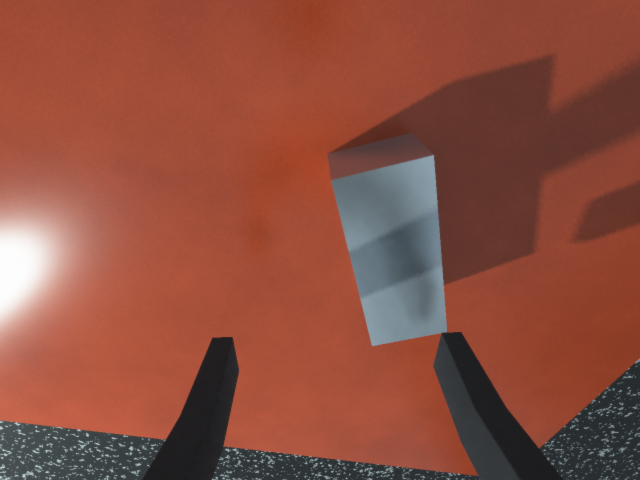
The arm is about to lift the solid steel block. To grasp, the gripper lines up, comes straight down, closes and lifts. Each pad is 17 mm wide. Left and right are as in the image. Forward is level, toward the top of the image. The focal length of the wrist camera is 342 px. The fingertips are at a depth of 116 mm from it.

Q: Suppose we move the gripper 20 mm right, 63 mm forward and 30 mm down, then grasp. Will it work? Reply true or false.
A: true
